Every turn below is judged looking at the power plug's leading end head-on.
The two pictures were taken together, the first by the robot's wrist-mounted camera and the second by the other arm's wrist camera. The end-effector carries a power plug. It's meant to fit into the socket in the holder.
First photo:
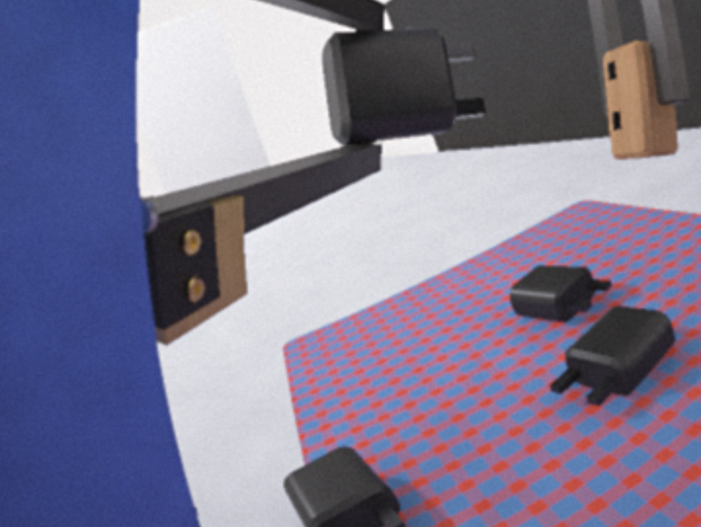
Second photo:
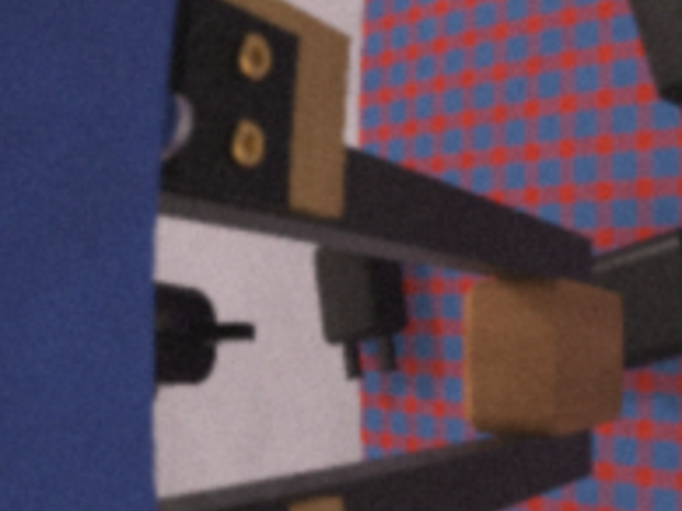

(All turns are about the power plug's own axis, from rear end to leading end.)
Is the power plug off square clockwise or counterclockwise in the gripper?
clockwise
